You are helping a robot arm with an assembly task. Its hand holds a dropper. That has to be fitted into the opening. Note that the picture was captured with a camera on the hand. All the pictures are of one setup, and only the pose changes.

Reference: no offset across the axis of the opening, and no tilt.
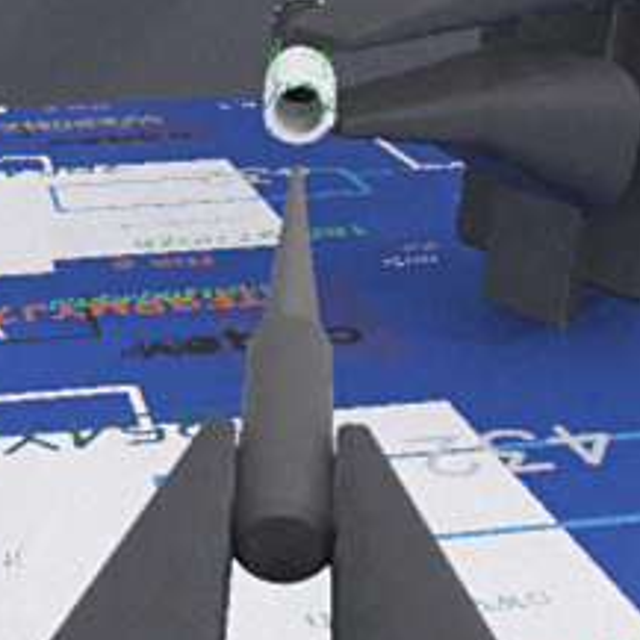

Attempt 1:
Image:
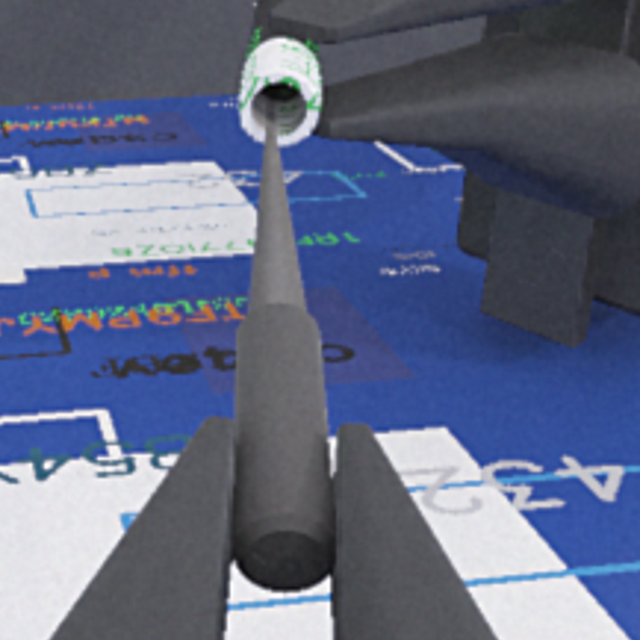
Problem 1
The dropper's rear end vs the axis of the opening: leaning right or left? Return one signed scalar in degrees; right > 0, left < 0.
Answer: 2.9

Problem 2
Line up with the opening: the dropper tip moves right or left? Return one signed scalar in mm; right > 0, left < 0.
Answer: 0.9

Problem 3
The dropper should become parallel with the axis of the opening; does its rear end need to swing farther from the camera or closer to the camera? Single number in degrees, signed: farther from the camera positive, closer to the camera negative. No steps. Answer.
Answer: -4.5

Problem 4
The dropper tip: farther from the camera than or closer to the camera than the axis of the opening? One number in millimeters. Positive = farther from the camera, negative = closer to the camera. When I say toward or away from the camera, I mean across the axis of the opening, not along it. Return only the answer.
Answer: 1.4

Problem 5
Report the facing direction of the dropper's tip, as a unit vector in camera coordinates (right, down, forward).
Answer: [0.08, -0.54, 0.84]

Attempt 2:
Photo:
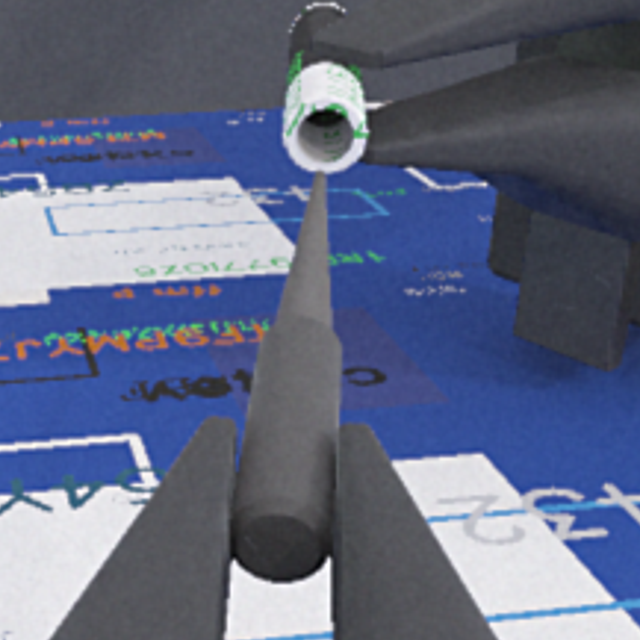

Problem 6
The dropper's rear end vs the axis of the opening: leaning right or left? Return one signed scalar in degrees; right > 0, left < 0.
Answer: -2.3

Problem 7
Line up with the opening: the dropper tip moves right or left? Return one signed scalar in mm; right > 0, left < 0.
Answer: 0.7

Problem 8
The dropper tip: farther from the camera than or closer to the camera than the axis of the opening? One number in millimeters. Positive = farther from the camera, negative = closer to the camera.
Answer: 5.3

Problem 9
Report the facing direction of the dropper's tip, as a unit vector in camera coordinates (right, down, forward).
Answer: [0.17, -0.46, 0.87]

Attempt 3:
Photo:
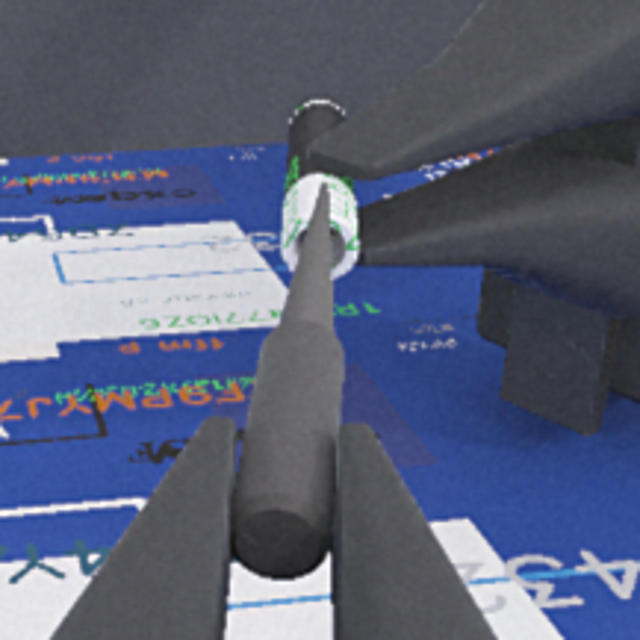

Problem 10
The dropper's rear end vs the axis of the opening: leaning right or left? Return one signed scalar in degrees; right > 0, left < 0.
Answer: -2.7

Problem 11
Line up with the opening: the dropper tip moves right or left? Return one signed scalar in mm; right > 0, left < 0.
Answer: -0.8

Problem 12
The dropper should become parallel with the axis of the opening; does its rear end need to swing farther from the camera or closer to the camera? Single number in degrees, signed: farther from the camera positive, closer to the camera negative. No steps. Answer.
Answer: 2.0

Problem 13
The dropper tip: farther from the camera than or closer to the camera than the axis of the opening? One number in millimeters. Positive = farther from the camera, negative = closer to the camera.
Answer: -13.0

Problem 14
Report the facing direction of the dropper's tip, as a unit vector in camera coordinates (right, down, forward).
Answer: [0.18, -0.44, 0.88]
